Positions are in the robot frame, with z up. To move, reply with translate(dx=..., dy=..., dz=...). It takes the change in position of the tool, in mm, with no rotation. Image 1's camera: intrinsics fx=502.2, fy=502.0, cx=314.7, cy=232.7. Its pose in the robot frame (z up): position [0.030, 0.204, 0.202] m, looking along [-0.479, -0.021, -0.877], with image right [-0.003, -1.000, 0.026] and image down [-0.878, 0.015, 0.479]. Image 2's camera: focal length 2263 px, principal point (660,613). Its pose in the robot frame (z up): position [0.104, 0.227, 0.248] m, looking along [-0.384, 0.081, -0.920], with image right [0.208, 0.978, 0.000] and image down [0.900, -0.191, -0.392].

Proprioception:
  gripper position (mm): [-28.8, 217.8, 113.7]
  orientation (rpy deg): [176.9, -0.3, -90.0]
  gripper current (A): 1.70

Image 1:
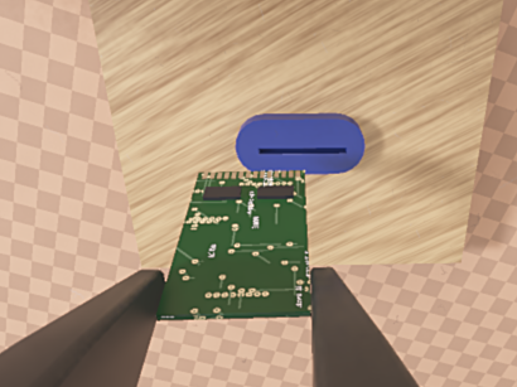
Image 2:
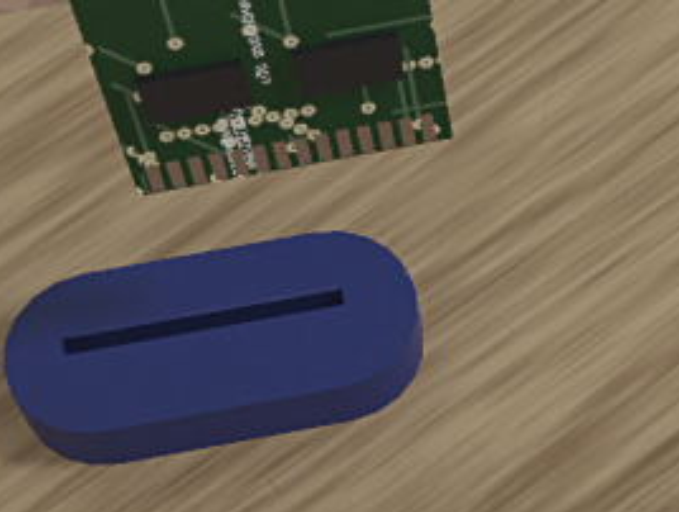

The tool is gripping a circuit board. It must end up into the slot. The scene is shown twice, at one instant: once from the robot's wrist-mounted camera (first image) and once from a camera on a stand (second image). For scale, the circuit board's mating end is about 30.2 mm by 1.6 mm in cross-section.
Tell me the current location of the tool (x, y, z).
[-28.8, 217.8, 113.7]

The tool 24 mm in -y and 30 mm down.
translate(dx=0.0, dy=-24.0, dz=-30.0)

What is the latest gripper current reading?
1.70 A

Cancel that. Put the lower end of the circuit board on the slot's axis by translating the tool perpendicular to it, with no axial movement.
translate(dx=-5.2, dy=-14.5, dz=0.0)
